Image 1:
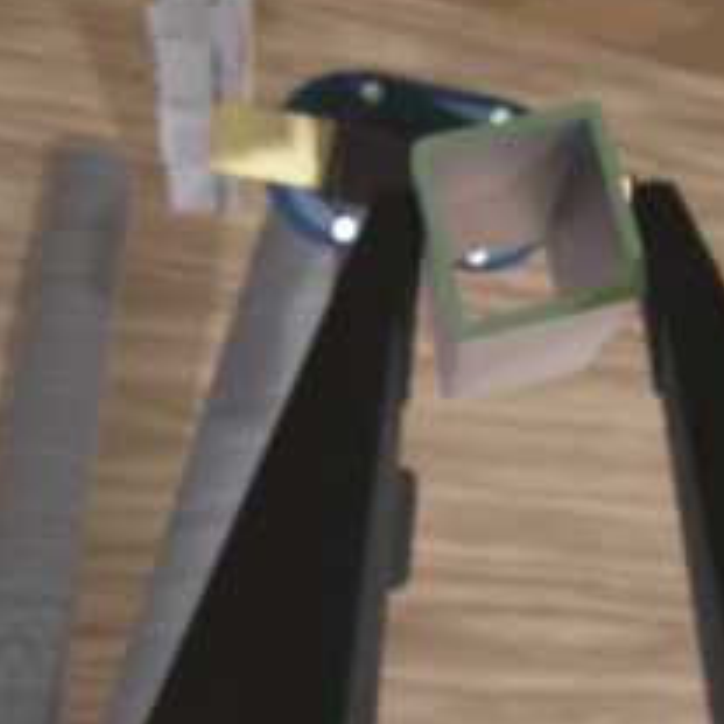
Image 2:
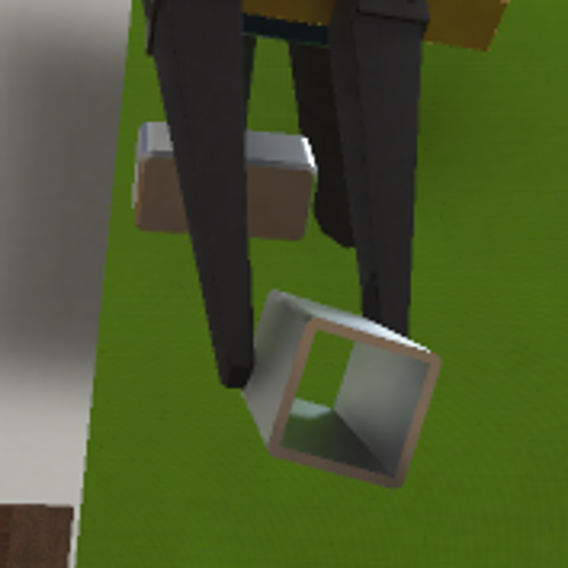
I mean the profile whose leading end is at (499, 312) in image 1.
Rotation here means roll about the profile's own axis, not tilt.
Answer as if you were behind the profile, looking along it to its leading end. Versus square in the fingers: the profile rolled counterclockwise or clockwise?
counterclockwise
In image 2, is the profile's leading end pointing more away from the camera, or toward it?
toward
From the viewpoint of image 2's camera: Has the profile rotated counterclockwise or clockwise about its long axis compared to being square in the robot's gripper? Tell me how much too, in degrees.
12° clockwise
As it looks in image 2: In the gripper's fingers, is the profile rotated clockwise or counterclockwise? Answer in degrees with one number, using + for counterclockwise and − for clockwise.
-12
